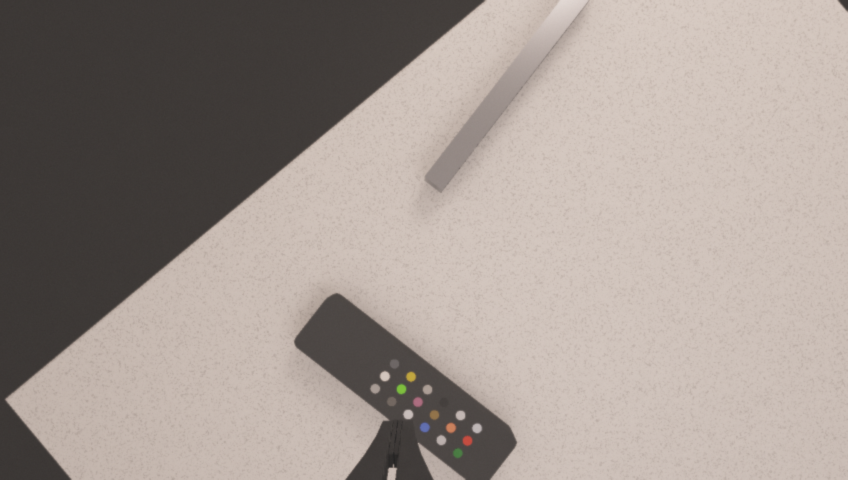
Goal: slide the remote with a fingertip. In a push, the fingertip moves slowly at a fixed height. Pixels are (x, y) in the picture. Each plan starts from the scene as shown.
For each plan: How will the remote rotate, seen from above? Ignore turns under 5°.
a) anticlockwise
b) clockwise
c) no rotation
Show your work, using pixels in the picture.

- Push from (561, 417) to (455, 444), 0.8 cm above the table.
Center of mass: (406, 387)
Looking along the push, its line passes 5.3 cm left of the center of mass.
Pushing on the left turns it clockwise.
Answer: b

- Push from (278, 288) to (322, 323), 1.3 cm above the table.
Center of mass: (406, 387)
The line of the push goes through the center of mass.
That leaves almost no lever to turn it.
Answer: c

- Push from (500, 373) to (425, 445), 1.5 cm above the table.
Center of mass: (406, 387)
Looking along the push, its line passes 4.2 cm left of the center of mass.
Pushing on the left turns it clockwise.
Answer: b

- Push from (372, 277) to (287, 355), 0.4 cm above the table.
Center of mass: (406, 387)
Looking along the push, its line passes 8.2 cm right of the center of mass.
Pushing on the right turns it counterclockwise.
Answer: a

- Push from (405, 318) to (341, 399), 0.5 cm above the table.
Center of mass: (406, 387)
Looking along the push, its line passes 3.4 cm right of the center of mass.
Pushing on the right turns it counterclockwise.
Answer: a

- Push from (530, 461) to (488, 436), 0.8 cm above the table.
Center of mass: (406, 387)
Looking along the push, its line passes 0.1 cm left of the center of mass.
That leaves almost no lever to turn it.
Answer: c
